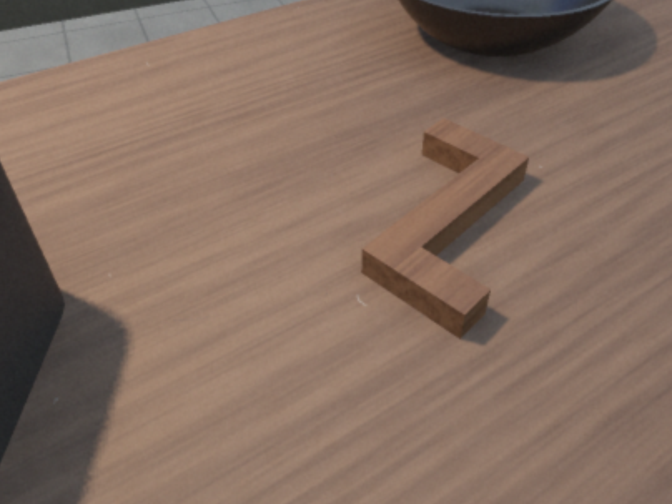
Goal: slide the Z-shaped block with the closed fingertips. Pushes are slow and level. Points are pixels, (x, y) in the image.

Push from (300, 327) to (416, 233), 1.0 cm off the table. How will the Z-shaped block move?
It slides along with almost no turn.

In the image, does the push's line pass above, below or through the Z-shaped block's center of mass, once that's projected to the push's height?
Through it
